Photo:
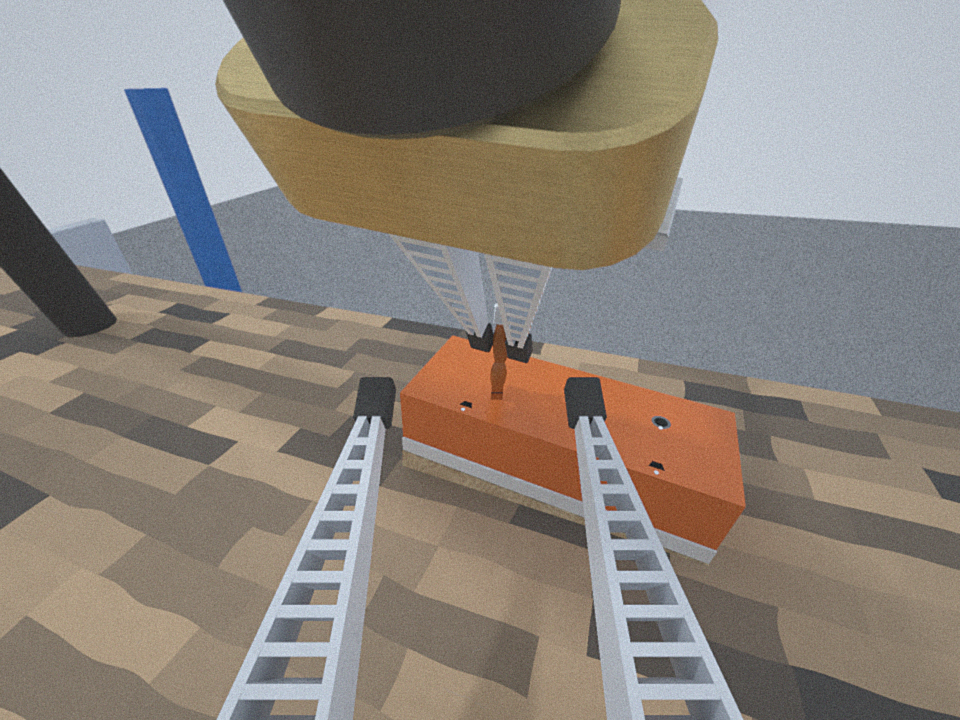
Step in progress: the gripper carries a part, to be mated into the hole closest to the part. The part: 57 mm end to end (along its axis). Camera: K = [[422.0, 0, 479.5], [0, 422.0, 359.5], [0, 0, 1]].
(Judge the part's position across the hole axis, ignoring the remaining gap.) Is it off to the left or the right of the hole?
right
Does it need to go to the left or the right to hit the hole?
left
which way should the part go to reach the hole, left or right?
left
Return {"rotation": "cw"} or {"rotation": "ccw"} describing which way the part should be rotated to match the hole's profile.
{"rotation": "cw"}
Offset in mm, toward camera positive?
-7 mm
